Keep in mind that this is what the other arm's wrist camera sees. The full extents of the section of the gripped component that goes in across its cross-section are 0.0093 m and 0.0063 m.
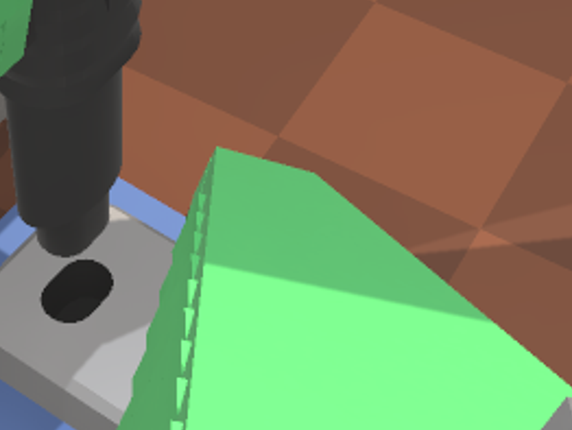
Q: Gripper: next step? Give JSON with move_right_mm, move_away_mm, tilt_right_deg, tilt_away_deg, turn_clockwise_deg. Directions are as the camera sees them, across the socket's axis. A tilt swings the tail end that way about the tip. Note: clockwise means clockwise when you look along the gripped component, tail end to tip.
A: {"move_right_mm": 0.0, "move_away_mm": 0.0, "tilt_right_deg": 0, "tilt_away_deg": 0, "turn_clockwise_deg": 0}
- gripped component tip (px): [73, 227]
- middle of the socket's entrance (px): [77, 290]
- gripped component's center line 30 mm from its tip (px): [62, 36]
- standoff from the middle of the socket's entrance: 12.7 mm
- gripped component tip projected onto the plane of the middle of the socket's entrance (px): [77, 290]
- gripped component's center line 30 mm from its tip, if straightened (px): [62, 36]
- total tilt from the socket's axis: 0°
